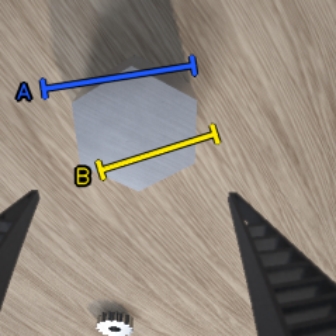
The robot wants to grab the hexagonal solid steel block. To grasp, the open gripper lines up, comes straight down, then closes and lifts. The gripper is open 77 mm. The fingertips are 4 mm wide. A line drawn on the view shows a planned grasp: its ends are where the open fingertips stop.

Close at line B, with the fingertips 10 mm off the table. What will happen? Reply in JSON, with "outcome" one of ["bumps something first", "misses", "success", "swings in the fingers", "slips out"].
{"outcome": "slips out"}
